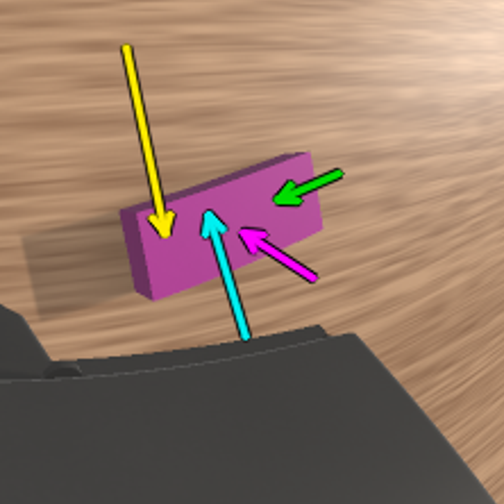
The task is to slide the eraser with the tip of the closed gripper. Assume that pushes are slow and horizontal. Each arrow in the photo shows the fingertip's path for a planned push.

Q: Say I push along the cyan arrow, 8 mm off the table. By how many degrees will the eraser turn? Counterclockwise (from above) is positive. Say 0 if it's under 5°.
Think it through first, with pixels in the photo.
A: The push goes from [245, 336] to [208, 214].
In the photo, it goes mostly up.
The center of mass is at [228, 221].
The push's line passes left of the center of mass.
Pushing up, left of the center of mass, turns it clockwise.
Answer: -21
